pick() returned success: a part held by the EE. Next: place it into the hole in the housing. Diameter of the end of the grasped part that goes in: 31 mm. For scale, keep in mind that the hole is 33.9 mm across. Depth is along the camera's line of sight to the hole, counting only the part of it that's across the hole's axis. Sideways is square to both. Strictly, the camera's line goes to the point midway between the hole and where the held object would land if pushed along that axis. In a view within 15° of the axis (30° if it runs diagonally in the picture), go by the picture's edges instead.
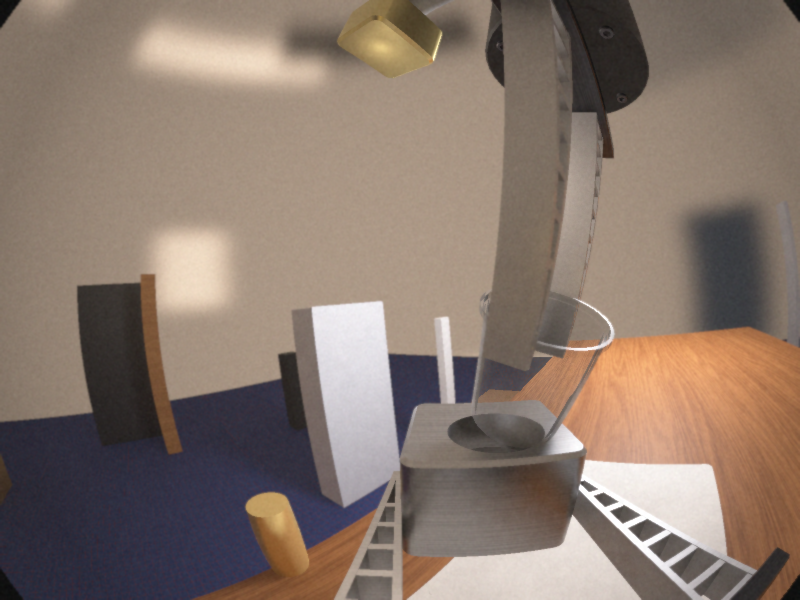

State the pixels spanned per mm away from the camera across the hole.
1.2
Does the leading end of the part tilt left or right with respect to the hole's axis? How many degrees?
12° left
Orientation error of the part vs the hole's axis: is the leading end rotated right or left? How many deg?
12° left
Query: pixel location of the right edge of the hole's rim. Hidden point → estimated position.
[544, 431]
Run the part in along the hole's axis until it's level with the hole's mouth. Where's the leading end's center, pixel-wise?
[514, 430]
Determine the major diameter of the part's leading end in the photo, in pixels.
89
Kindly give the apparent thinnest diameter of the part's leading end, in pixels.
60
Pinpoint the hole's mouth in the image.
[496, 430]
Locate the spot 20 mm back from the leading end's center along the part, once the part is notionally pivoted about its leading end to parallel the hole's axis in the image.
[518, 354]
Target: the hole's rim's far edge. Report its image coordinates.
[498, 413]
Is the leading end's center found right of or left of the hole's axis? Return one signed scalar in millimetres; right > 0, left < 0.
6.3
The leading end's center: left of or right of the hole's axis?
right
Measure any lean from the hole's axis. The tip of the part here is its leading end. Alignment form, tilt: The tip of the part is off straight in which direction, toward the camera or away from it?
The tip is off straight by 22° away from the camera.
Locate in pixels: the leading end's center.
[515, 412]
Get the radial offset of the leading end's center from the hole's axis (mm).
6.3
